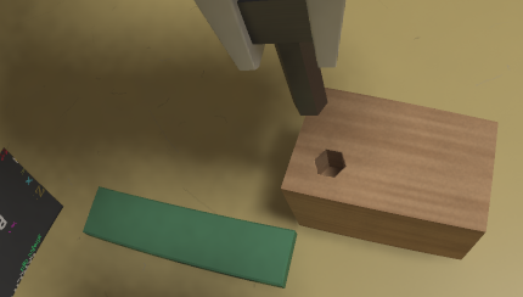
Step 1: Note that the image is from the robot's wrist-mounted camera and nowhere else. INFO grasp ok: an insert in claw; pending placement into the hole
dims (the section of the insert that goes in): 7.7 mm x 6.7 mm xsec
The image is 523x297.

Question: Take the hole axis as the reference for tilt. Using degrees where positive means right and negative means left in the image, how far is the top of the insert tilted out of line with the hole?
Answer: -2.3°
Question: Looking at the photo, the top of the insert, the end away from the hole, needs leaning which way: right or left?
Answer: right
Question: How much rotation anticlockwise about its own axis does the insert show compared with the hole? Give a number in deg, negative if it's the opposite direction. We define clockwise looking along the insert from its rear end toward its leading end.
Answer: 11.8
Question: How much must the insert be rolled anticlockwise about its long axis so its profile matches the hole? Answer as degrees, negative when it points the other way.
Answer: -11.8
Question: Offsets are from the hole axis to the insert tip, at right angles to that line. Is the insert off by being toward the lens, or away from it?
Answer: Away from the lens, 7 mm.
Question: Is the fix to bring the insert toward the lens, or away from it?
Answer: Toward the lens, 7 mm.
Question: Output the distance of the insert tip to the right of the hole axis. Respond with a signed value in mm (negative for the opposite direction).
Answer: -2
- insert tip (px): (310, 102)
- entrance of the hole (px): (329, 162)
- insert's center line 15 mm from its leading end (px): (298, 60)
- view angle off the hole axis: 26.2 deg
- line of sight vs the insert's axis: 35.0 deg
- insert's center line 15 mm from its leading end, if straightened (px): (302, 59)
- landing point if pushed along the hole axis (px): (318, 140)
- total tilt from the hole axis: 2.4 deg
